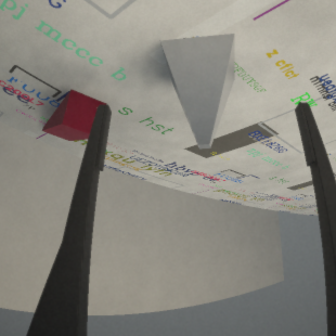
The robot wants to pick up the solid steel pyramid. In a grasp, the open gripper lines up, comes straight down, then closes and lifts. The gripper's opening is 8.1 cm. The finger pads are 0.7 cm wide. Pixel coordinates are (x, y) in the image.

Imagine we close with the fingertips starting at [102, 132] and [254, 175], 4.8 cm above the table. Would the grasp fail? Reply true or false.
true
